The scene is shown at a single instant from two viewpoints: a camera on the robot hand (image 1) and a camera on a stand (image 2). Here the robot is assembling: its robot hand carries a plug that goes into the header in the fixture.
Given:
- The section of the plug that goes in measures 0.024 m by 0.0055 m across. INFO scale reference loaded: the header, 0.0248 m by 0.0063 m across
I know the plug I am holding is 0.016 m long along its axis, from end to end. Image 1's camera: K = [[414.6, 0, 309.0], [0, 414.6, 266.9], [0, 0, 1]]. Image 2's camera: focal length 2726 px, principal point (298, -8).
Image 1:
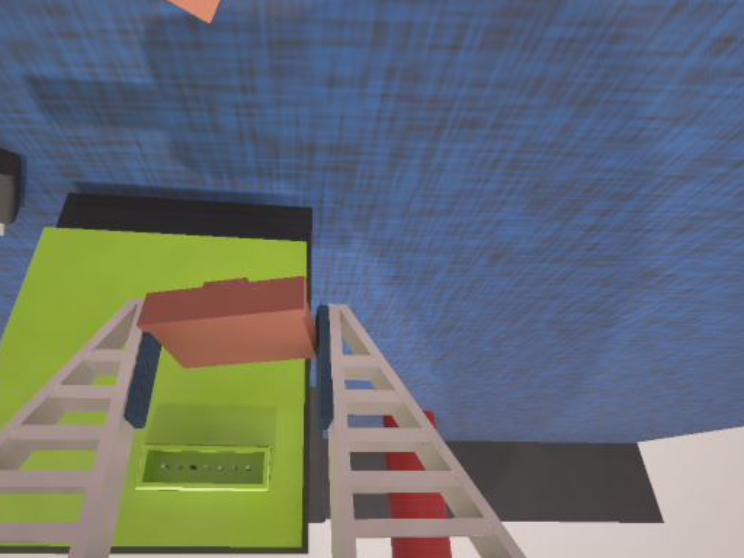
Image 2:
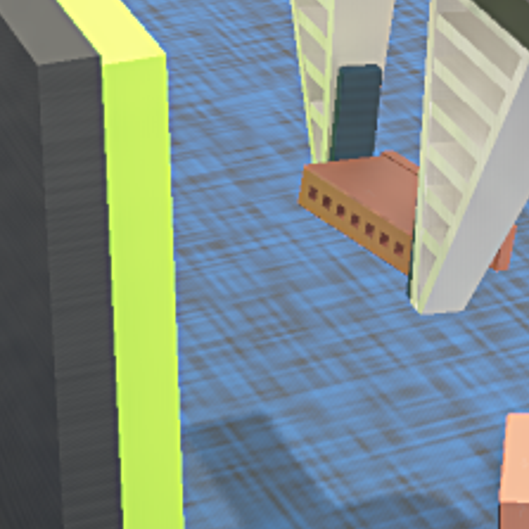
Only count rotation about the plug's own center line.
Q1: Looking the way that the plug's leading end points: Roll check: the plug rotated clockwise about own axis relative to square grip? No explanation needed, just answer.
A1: Yes

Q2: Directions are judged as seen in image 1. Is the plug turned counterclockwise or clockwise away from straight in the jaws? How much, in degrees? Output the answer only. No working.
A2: Clockwise, 2 degrees

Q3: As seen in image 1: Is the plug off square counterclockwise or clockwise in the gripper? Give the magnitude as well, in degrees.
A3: Clockwise, 2 degrees
